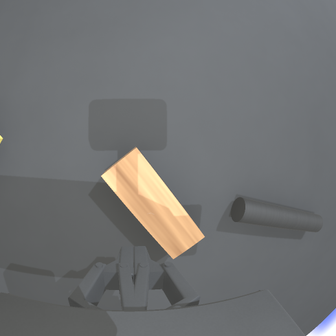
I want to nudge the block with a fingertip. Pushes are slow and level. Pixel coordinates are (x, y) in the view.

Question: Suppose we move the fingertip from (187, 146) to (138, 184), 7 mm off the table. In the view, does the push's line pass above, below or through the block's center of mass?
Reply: Above it

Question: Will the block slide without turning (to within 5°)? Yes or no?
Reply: No
